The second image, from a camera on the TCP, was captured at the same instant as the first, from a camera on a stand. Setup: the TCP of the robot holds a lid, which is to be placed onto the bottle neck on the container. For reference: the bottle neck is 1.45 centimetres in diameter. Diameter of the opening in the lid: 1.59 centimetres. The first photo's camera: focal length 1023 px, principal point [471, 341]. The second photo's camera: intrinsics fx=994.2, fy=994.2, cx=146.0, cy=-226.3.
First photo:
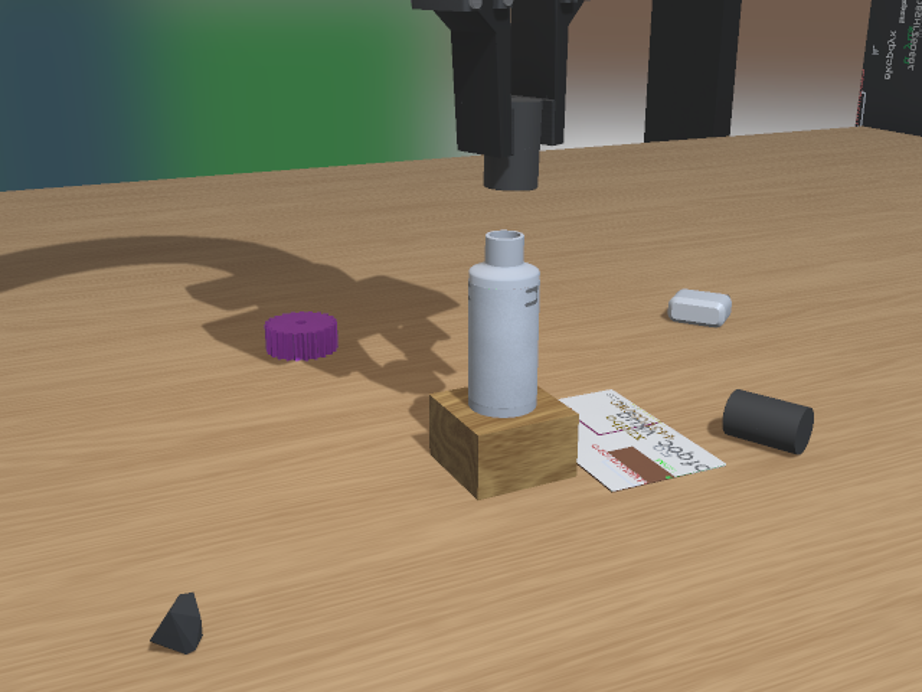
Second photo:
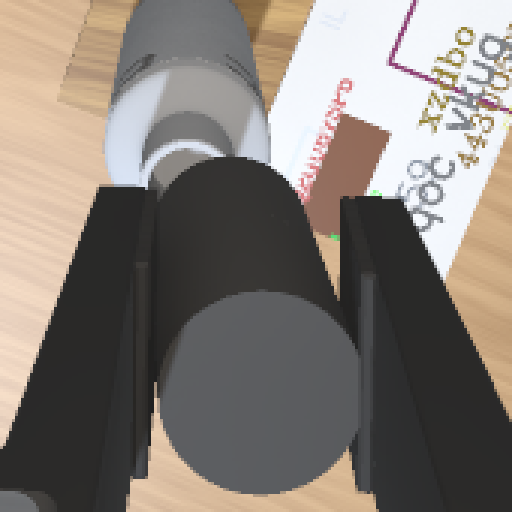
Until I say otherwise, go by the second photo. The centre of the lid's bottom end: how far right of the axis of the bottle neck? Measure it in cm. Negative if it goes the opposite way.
0.53

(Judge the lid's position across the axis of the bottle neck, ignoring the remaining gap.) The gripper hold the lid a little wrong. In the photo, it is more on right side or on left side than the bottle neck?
Right side

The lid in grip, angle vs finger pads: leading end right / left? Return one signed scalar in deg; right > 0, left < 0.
-5

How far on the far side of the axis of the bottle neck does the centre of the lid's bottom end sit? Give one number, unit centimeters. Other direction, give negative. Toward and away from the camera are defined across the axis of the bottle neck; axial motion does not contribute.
-0.18

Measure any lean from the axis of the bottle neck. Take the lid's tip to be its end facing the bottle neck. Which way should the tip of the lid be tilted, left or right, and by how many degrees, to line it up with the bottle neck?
Right, 3 degrees

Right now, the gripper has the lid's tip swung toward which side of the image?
Left
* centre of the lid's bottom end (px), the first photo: [510, 186]
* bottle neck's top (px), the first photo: [504, 234]
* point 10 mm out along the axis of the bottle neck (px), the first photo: [505, 208]
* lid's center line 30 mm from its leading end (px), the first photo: [514, 104]
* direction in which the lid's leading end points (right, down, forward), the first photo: [-0.03, 0.95, 0.30]
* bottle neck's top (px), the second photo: [188, 187]
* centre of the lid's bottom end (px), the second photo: [229, 232]
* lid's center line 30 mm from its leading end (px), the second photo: [259, 382]
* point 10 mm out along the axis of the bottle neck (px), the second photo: [188, 221]
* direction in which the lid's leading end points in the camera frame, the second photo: [-0.02, -0.03, 1.00]
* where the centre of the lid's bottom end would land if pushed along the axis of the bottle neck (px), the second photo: [224, 174]
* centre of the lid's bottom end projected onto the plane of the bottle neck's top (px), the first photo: [509, 231]

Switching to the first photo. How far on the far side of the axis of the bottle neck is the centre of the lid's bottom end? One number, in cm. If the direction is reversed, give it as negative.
0.53

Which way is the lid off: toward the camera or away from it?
Away from the camera, 5.3 mm.

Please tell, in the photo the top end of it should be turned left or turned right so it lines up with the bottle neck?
left

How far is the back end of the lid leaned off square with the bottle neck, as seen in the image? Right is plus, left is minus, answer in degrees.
2°
